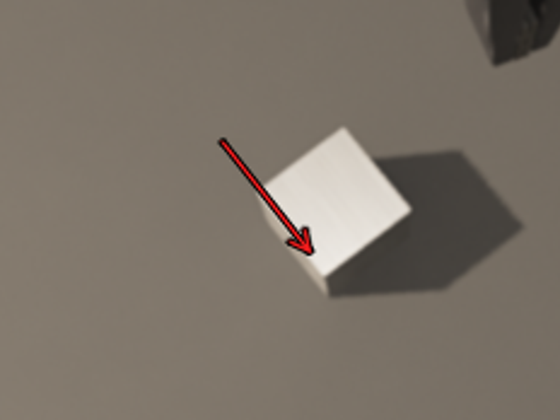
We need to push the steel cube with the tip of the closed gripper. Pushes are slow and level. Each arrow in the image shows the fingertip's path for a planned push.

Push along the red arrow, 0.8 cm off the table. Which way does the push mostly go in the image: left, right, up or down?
down

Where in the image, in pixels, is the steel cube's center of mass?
(335, 215)

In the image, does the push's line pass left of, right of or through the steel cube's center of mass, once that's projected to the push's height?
Left of it

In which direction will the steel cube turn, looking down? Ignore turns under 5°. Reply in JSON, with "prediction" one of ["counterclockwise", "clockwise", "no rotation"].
{"prediction": "counterclockwise"}
